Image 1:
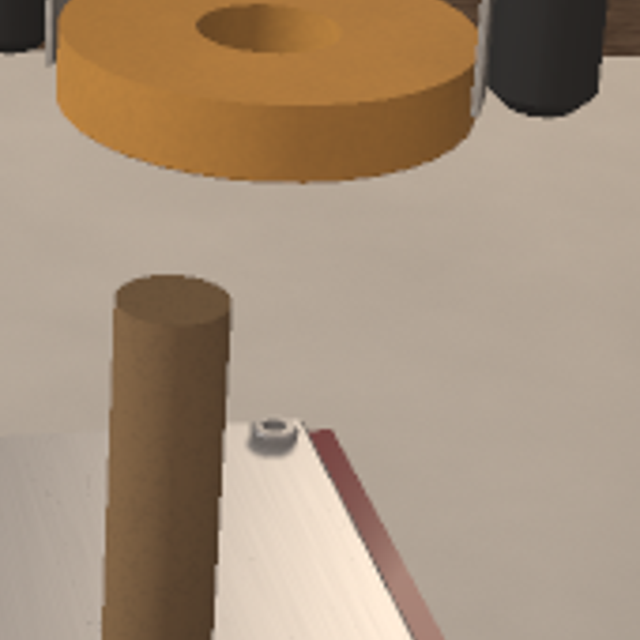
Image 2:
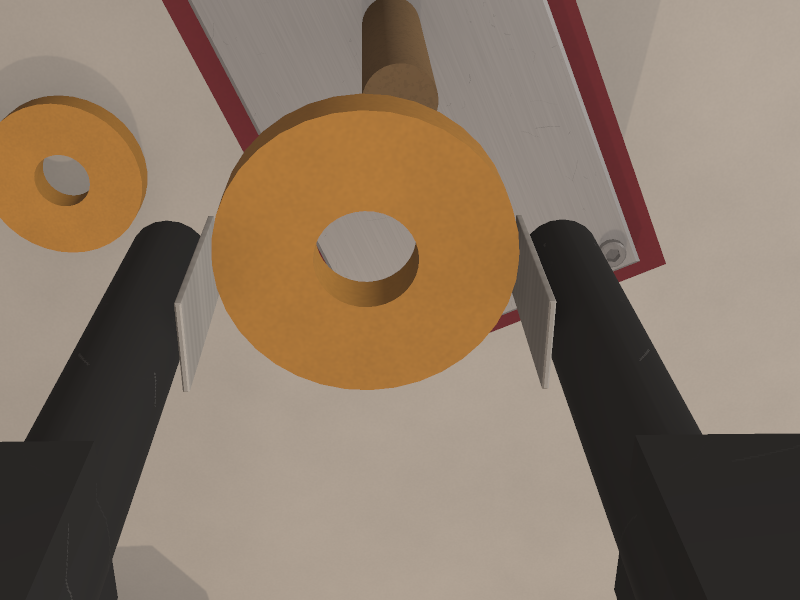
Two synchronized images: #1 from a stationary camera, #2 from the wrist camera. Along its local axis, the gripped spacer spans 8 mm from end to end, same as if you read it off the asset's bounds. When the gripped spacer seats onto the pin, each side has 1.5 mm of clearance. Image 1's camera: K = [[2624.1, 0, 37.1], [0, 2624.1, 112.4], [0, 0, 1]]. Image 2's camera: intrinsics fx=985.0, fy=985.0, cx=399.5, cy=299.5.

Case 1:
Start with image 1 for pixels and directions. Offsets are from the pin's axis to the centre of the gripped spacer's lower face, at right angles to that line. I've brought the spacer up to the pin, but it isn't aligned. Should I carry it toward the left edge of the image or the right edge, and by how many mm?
The left edge, 8.2 mm

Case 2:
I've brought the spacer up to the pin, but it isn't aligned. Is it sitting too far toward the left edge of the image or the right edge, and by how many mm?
The right edge, 8.2 mm

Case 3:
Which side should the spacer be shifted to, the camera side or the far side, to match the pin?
The camera side, 14.5 mm.
